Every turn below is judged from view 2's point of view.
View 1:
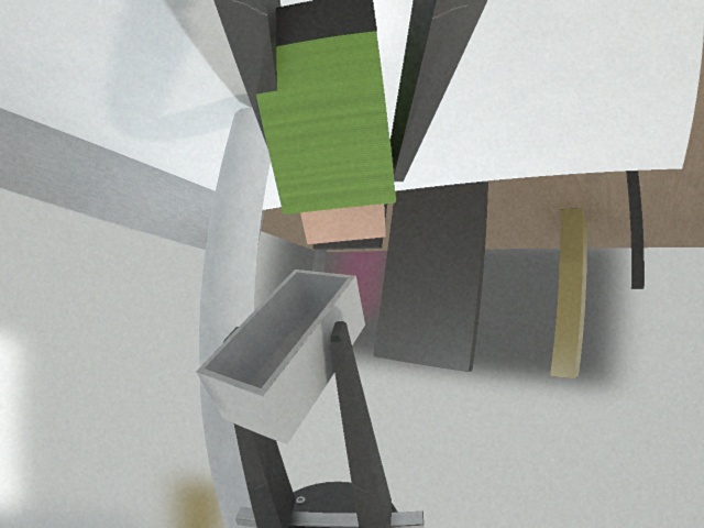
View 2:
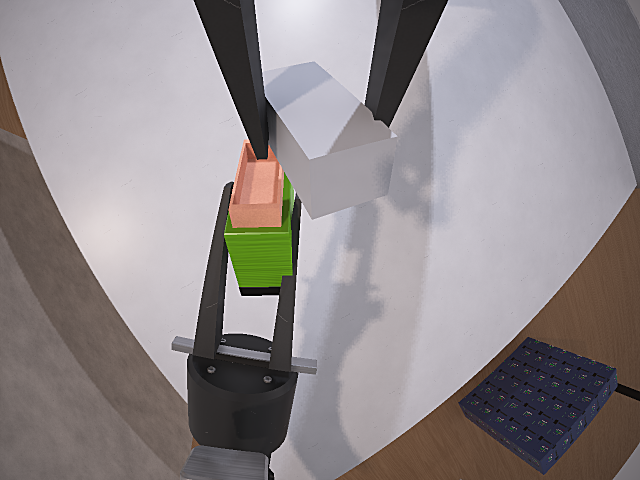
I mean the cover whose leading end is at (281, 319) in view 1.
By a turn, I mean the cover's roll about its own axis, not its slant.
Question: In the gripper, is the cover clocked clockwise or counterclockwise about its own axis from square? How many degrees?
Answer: counterclockwise, 22°

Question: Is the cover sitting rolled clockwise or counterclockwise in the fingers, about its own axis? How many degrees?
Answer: counterclockwise, 22°
